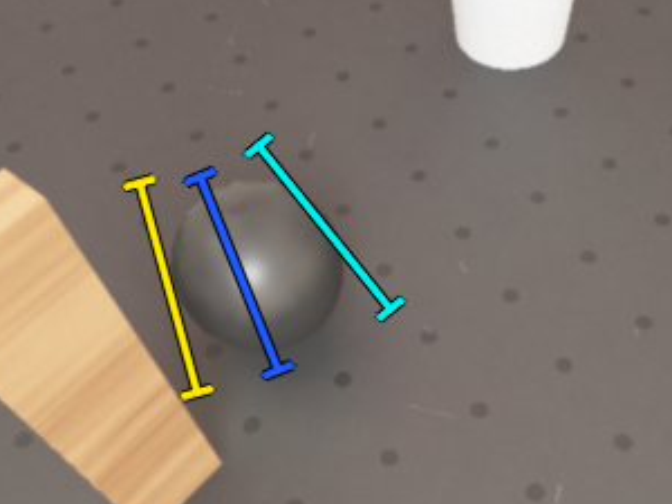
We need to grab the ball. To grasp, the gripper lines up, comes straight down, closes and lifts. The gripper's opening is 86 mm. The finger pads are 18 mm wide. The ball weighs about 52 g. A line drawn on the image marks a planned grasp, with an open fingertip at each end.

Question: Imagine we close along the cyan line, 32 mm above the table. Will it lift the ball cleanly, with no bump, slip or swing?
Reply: No
